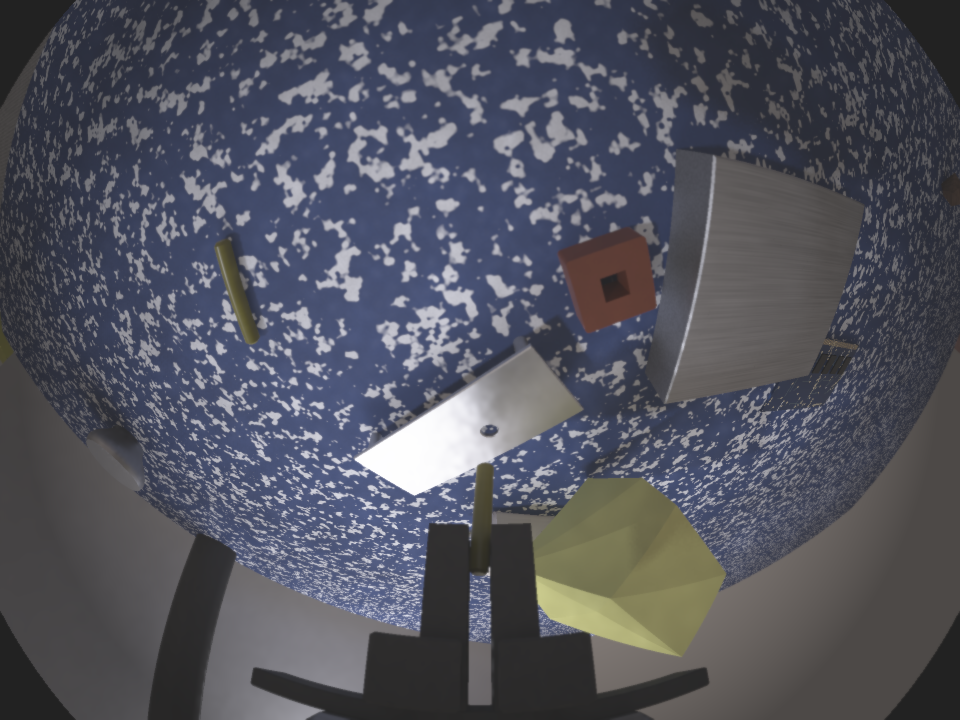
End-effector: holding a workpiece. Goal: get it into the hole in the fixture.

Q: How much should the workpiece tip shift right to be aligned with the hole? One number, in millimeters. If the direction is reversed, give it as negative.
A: 2
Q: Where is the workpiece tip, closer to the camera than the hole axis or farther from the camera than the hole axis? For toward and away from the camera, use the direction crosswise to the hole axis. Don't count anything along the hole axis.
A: farther
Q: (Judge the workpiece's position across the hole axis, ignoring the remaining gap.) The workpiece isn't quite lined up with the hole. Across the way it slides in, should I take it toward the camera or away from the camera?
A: toward
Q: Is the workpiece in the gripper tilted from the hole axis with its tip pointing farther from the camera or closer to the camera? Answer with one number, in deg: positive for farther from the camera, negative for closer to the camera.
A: -2
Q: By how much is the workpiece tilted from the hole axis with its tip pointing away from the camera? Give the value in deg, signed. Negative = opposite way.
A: -2
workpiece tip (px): [485, 465]
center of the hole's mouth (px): [489, 431]
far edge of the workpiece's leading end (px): [485, 468]
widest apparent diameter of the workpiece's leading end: 11 px
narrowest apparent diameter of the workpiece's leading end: 6 px
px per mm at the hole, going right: 2.7
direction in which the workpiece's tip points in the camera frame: [0.06, -0.62, 0.78]
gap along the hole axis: 11 mm
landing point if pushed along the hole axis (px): [484, 442]
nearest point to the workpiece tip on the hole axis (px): [491, 454]
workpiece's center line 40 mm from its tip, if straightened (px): [491, 572]
